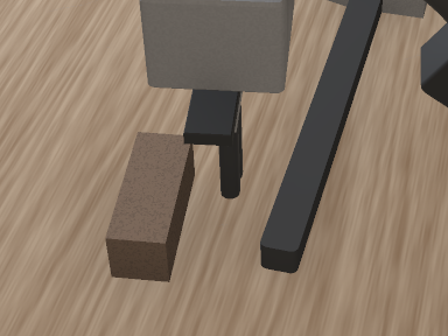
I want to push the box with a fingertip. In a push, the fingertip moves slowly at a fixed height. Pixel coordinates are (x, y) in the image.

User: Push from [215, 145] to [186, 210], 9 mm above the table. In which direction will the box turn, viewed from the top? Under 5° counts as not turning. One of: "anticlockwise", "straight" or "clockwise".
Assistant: straight
